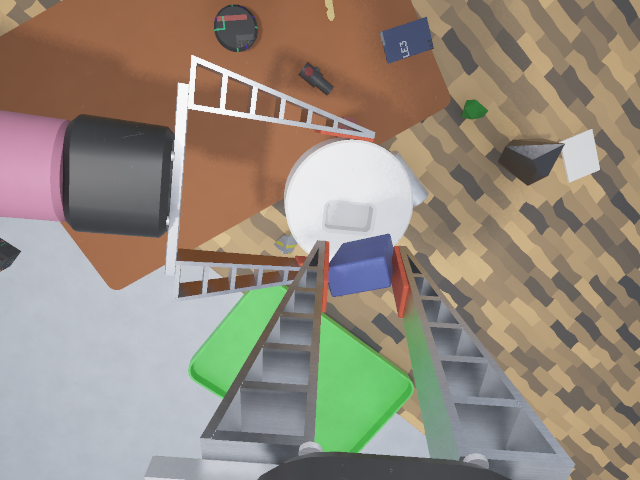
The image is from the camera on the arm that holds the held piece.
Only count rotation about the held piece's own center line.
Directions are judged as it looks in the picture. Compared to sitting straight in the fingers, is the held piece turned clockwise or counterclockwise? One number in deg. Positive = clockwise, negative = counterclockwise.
-19
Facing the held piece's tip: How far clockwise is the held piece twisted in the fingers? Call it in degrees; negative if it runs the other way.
19
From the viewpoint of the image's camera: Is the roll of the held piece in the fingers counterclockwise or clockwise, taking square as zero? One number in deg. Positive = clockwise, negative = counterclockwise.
-19
